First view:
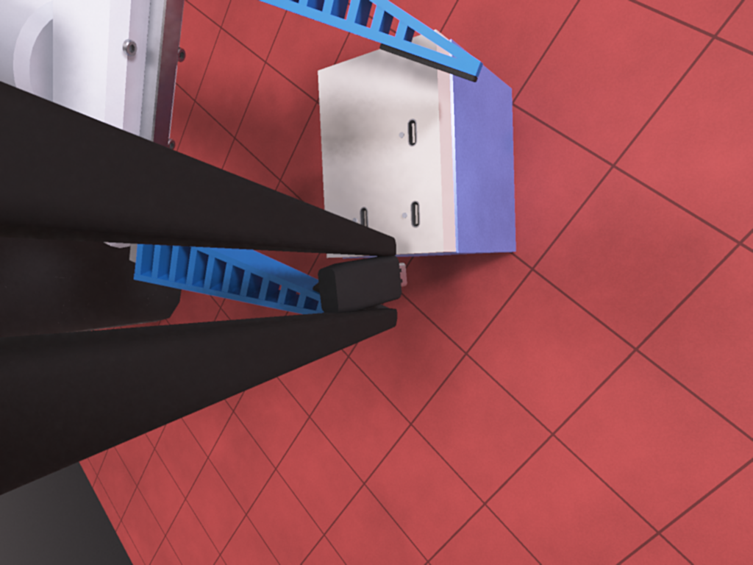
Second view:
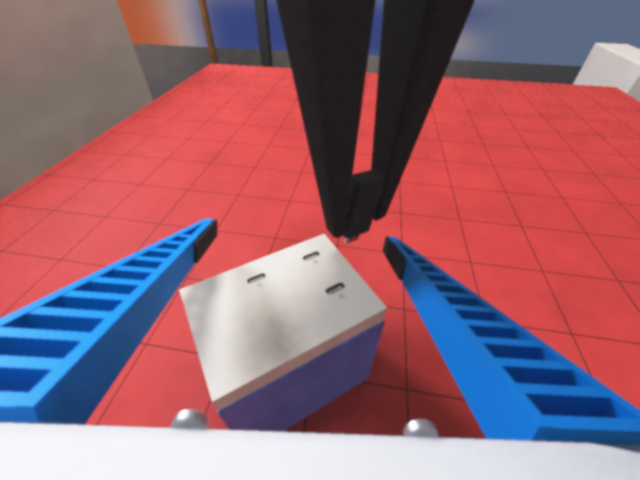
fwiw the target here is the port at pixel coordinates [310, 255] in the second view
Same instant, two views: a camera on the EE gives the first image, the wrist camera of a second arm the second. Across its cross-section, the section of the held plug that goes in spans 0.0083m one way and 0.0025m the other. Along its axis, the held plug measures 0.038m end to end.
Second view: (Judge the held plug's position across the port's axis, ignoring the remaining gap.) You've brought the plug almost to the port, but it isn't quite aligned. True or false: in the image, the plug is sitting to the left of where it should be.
False
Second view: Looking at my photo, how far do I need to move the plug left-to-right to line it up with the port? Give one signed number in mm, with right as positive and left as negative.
-19.5 mm
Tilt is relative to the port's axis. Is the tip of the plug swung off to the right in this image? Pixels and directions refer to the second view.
No.
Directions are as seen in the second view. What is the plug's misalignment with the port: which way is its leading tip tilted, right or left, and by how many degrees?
Left, 6 degrees
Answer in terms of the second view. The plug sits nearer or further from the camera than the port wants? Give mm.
Further, 8.5 mm.
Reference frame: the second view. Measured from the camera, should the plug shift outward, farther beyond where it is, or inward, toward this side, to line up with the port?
Inward
